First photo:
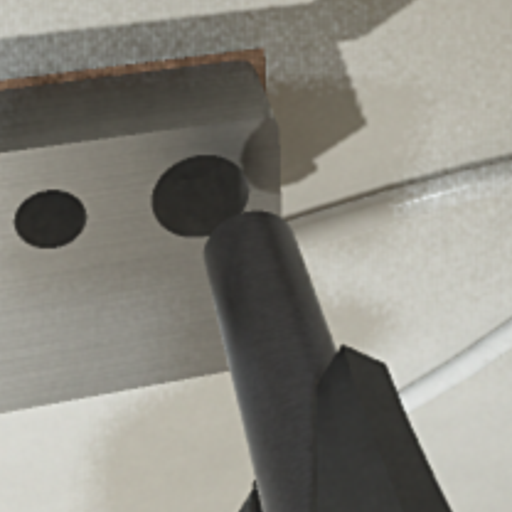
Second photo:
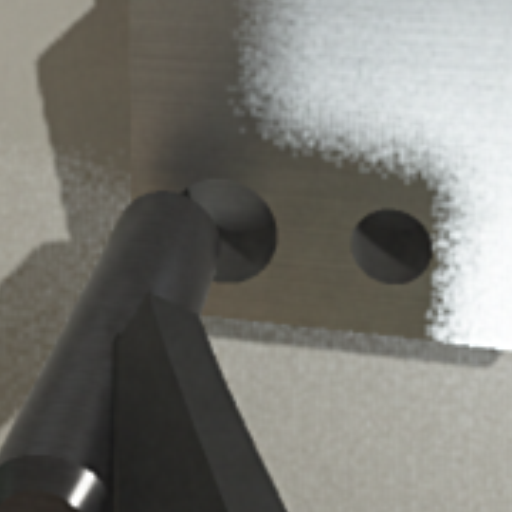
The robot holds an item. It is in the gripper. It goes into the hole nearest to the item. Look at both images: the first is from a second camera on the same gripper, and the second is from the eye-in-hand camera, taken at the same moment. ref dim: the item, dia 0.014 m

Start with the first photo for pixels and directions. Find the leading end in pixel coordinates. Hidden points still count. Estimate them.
(247, 242)
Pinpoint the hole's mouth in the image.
(200, 197)
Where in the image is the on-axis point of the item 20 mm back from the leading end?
(275, 333)
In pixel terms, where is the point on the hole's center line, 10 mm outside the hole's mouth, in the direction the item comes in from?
(210, 236)
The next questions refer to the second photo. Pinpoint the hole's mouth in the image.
(221, 231)
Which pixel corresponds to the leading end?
(170, 235)
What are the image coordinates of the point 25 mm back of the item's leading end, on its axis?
(129, 333)
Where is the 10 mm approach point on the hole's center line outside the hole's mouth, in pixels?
(210, 265)
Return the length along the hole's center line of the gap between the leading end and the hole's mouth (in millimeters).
8.8 mm
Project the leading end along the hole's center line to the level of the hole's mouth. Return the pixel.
(181, 207)
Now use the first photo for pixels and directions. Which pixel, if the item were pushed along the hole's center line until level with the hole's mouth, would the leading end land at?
(237, 207)
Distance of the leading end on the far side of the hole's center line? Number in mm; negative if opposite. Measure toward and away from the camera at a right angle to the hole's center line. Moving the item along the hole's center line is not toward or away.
4.0
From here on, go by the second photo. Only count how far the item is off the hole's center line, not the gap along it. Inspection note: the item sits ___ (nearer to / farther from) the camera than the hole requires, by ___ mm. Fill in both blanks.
Nearer to, 1.1 mm
